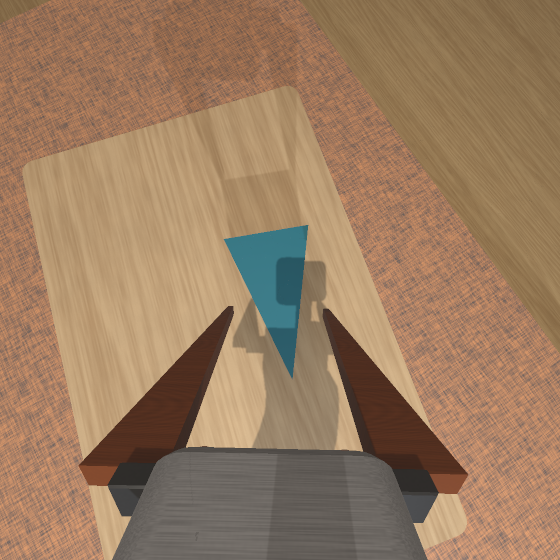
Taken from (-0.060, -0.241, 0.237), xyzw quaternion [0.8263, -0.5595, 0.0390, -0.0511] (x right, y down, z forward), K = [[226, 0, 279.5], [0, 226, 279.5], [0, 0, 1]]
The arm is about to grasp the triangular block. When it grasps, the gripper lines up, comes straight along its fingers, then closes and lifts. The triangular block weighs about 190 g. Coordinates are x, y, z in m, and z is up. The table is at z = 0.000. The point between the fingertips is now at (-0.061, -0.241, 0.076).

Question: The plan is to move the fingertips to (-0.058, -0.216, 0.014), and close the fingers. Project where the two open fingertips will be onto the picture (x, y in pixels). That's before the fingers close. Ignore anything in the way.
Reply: (224, 297) and (288, 299)

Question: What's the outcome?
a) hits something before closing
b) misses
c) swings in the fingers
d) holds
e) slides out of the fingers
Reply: a

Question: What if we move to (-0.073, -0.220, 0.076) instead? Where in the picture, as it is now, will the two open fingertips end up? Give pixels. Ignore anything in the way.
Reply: (198, 315) and (288, 317)
